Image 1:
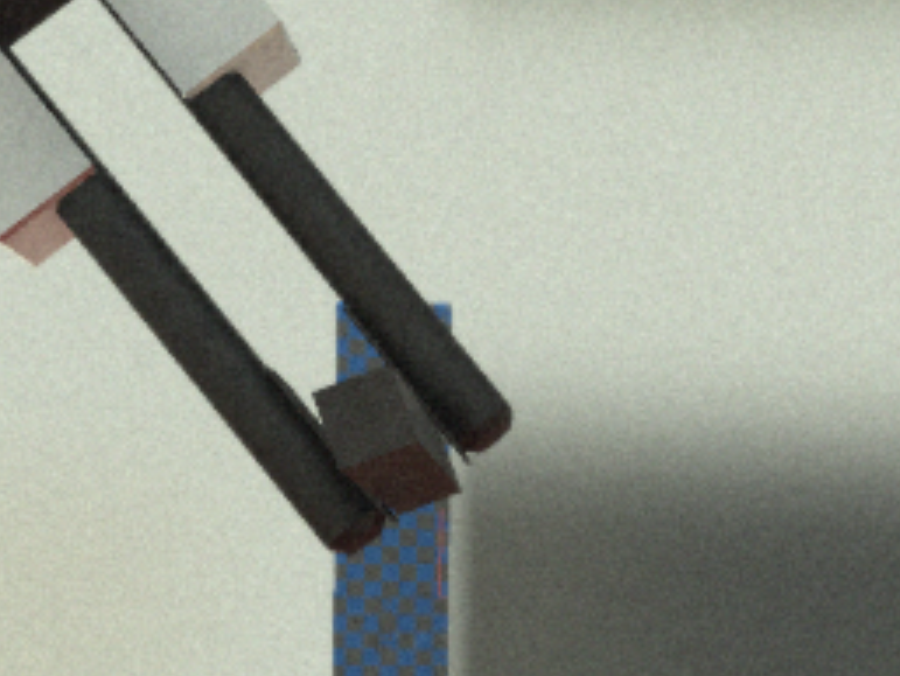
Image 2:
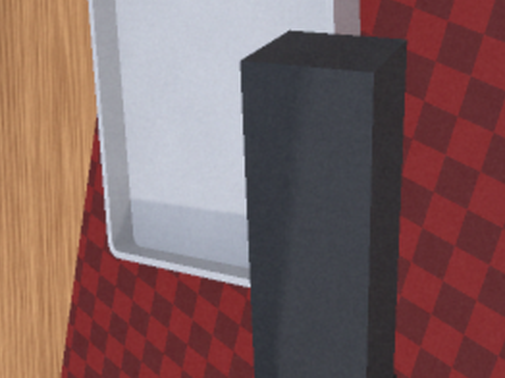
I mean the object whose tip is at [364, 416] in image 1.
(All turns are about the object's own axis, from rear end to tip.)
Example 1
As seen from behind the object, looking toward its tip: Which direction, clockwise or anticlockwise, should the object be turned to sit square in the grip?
clockwise

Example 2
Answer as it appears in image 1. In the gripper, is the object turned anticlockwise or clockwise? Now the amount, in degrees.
clockwise, 18°

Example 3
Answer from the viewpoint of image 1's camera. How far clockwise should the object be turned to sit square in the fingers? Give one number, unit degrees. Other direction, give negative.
-18

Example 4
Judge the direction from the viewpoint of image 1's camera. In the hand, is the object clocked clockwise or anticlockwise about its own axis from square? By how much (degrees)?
clockwise, 18°
